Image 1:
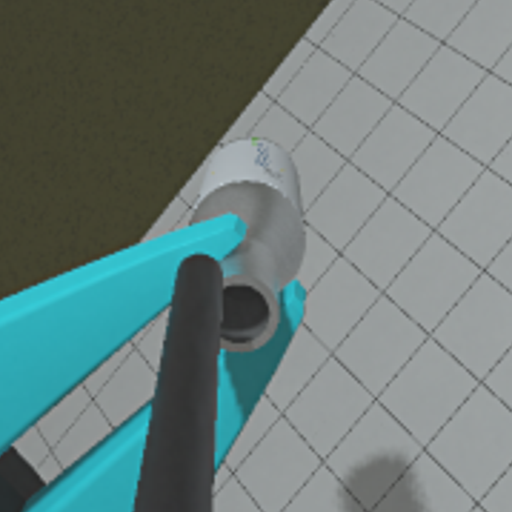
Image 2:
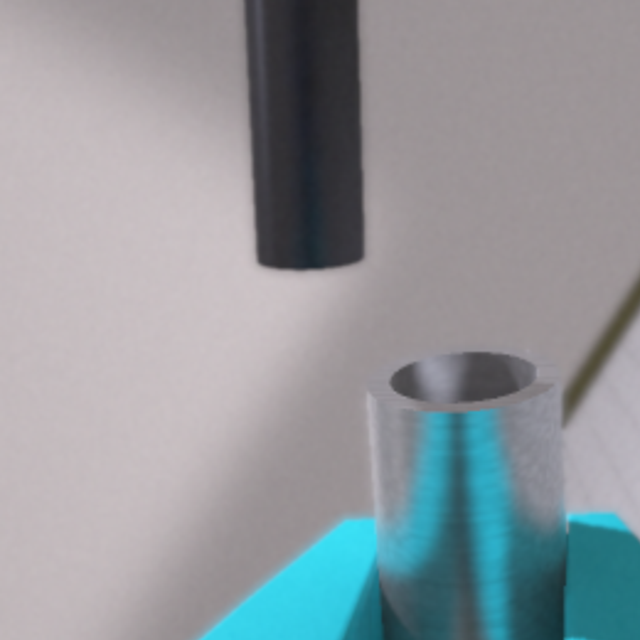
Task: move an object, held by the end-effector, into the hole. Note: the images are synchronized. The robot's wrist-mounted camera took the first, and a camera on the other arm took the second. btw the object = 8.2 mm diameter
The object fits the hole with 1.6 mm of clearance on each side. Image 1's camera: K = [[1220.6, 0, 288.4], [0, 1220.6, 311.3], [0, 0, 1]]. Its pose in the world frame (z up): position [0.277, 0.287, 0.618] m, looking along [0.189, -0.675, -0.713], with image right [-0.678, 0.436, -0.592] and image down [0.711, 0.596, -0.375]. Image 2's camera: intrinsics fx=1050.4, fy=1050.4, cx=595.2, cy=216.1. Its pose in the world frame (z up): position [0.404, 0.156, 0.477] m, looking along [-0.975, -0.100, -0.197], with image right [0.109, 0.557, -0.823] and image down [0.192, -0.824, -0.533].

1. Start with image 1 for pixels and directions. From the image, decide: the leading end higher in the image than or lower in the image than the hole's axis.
Higher

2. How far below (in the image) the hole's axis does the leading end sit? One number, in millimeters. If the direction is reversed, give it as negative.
-9.5

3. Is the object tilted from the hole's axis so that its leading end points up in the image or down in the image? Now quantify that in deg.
Up, 1°

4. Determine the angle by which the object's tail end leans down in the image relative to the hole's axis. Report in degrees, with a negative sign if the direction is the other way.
1

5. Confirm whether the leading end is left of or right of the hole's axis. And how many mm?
Left, 6.5 mm

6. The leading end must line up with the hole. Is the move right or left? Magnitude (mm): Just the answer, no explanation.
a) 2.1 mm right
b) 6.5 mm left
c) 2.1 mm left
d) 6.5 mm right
d

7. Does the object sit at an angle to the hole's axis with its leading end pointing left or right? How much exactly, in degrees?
Left, 2°
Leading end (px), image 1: (199,275)
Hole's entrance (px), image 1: (239,313)
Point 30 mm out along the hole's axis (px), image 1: (233,364)
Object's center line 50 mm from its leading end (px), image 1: (188,372)
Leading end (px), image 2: (311,258)
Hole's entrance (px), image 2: (464,375)
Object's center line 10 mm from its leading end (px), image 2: (306,128)
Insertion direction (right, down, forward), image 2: [0.02, 0.98, 0.20]
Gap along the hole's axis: 9.3 mm
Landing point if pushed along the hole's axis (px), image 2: (320,373)
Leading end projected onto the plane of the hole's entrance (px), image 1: (202,263)

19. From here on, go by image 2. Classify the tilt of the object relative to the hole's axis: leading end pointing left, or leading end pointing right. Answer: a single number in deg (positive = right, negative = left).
-2
